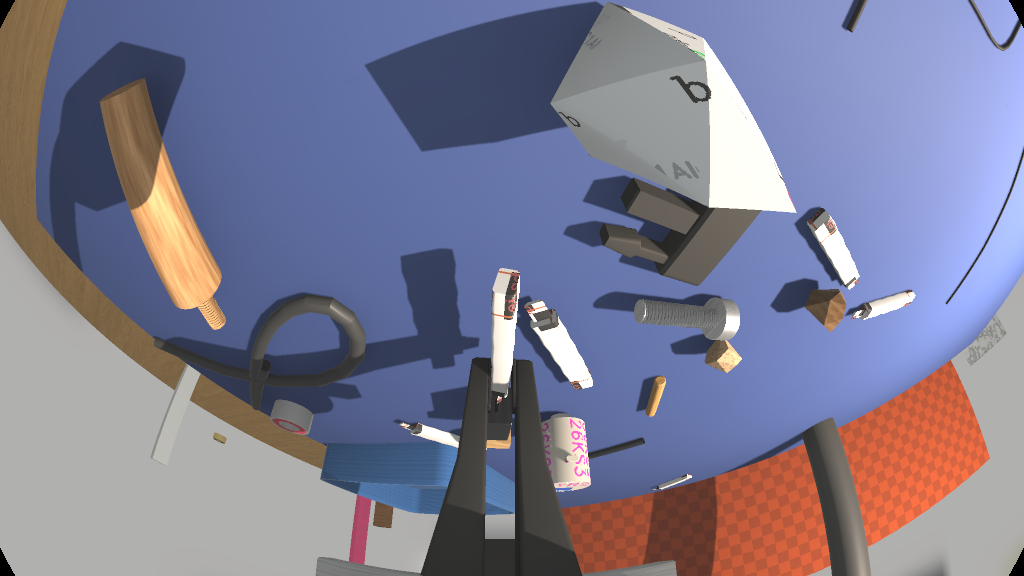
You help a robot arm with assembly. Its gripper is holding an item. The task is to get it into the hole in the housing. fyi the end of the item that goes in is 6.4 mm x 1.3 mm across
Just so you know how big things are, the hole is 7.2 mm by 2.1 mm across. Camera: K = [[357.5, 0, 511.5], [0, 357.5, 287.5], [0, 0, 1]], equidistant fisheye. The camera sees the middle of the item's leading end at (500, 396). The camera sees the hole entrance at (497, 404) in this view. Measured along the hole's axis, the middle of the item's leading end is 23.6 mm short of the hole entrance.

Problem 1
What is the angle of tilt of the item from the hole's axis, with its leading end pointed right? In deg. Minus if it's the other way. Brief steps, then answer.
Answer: Leading end at (500, 396)
50 mm back along its center line: (505, 311)
If it were straight, that would be at (516, 312)
The difference has a component of 10.9 px left
At about 3.84 px/mm, that's 10.9 / 3.84 = 2.8 mm
Its tail end leans asin(2.8 / 50) = 3° that way, so its leading end points right
Answer: +3

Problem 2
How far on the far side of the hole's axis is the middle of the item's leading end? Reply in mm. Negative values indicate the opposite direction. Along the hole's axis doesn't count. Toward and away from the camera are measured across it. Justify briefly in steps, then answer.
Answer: Leading end at (500, 396), hole at (497, 404)
Gap along the axis ≈ 23.6 mm
Pushed straight in, it lands at (496, 419)
Its miss has a component of 15.1 px closer to the camera
Scale that way ≈ 2.07 px/mm
Offset = 15.1 / 2.07 = 7.3 mm
Answer: -7.3

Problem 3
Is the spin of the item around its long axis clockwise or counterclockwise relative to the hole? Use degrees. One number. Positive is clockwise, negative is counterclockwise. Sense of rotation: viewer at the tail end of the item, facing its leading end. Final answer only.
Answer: +12

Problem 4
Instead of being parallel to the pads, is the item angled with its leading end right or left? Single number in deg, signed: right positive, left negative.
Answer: +3

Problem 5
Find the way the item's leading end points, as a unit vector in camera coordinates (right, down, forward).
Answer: [-0.05, 0.69, 0.72]

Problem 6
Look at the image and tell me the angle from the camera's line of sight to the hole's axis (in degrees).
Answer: 25°

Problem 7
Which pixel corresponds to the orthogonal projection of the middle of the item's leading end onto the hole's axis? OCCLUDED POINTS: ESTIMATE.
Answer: (501, 379)

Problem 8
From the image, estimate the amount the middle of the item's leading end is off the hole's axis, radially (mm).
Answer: 7.4 mm
